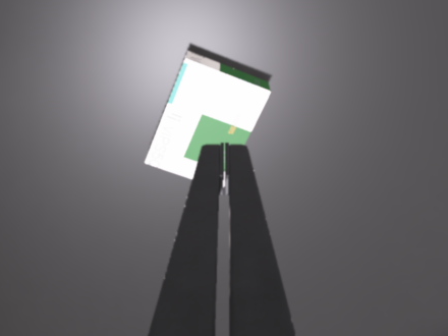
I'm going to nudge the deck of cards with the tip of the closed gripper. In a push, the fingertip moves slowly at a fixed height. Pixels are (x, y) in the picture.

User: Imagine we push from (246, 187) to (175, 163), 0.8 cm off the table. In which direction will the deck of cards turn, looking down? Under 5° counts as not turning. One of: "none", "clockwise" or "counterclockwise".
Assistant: clockwise
